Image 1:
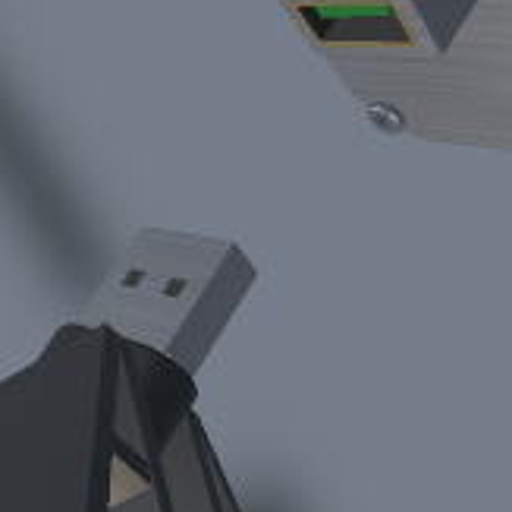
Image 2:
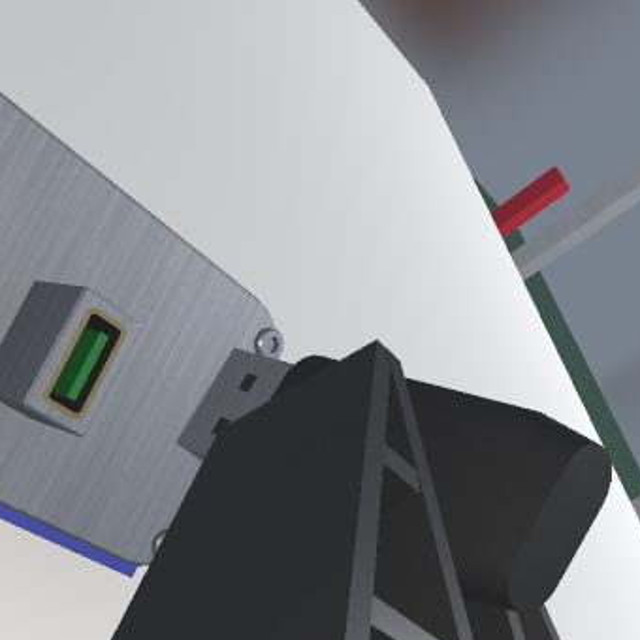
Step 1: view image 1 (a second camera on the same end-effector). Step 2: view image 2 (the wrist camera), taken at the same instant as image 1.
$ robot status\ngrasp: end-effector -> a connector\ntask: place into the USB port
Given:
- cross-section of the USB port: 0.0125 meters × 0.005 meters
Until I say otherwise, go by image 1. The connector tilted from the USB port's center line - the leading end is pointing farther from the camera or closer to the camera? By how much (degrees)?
Farther, 2.7°
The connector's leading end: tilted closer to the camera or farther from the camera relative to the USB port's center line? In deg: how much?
Farther, 2.7°
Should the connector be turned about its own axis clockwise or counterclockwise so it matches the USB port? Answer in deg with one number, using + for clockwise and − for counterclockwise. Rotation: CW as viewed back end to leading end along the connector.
-3.7
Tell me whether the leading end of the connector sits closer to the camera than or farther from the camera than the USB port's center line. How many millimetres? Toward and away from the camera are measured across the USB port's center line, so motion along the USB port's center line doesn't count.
Closer, 0.8 mm
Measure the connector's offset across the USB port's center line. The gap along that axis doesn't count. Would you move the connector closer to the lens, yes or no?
No
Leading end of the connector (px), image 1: (199, 248)
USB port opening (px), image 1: (353, 23)
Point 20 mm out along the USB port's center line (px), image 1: (253, 167)
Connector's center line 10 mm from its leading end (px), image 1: (141, 337)
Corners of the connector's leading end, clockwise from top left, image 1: (141, 224), (236, 241), (260, 273), (166, 254)
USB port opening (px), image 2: (85, 363)
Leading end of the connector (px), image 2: (217, 404)
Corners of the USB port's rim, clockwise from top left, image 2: (92, 311), (122, 331), (78, 415), (47, 397)
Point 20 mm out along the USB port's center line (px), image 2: (168, 384)
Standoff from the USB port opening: 30.0 mm
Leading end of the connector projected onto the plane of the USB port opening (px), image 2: (85, 370)
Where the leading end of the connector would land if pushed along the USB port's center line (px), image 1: (356, 20)
